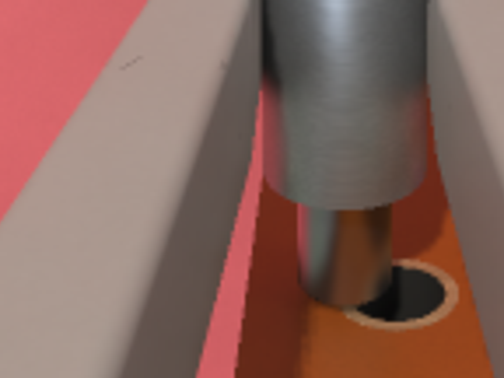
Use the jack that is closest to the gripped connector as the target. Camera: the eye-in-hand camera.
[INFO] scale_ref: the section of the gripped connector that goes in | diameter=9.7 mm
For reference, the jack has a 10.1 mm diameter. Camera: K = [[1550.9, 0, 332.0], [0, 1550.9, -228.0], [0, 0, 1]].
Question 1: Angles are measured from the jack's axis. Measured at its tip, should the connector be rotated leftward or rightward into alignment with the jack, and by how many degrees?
Rightward, 2°
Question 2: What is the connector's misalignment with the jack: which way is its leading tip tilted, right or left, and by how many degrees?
Left, 2 degrees
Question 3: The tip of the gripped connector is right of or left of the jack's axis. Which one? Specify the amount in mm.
left, 5.4 mm
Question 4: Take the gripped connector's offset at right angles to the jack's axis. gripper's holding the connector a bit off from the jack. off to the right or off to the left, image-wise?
to the left
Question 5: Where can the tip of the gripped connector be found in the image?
(344, 290)
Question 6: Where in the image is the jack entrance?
(397, 293)
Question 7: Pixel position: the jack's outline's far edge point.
(395, 266)
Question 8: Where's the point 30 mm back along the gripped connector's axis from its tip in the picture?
(344, 20)
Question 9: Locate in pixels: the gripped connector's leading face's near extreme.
(345, 309)
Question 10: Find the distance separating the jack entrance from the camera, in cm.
16.9 cm
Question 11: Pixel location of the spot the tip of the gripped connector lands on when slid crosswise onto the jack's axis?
(396, 291)
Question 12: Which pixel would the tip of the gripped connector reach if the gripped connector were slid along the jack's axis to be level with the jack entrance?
(345, 292)
